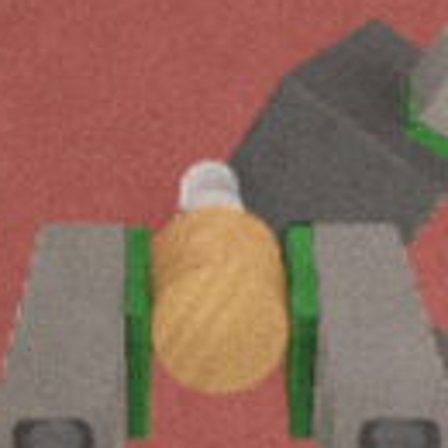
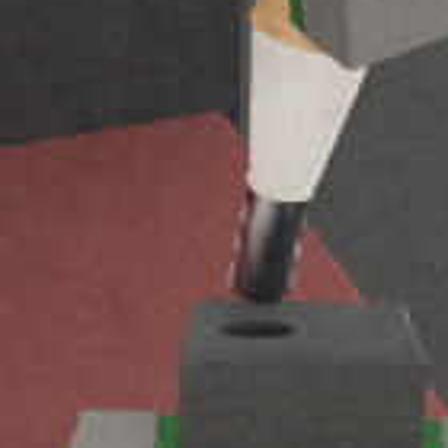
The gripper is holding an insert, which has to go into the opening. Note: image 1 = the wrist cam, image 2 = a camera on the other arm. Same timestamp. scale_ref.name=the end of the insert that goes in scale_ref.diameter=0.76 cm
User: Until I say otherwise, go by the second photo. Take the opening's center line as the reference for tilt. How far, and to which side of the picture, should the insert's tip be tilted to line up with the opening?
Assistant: 10° to the right
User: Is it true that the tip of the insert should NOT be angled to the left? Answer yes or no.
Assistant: yes
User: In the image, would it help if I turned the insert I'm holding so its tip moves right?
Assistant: Yes
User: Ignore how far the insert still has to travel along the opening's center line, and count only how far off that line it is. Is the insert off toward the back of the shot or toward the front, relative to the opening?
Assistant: Toward the back
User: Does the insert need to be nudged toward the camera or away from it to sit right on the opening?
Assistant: Toward it
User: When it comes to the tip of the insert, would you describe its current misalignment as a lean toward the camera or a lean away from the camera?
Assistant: Away
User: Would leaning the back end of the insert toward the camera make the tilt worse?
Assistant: Yes
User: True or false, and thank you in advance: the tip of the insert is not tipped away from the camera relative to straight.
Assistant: False
